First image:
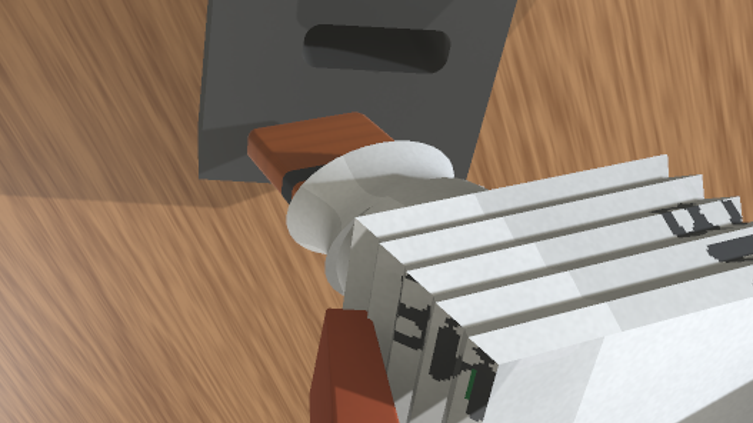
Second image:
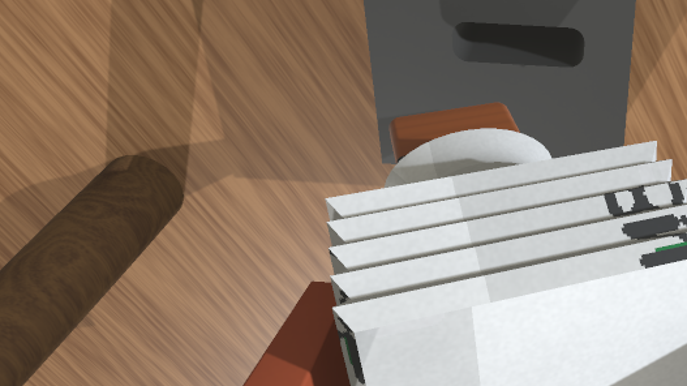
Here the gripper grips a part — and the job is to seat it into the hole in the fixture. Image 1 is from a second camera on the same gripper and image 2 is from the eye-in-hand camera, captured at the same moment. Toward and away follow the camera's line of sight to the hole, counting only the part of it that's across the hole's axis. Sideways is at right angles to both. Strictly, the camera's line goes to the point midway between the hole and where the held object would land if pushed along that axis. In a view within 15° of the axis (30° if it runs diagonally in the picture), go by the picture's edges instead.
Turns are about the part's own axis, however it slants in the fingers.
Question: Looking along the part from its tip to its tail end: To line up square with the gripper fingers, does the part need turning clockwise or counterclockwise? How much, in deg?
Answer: Counterclockwise, 3°
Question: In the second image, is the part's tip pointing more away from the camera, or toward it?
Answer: Away
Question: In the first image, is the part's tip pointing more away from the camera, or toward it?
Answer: Away
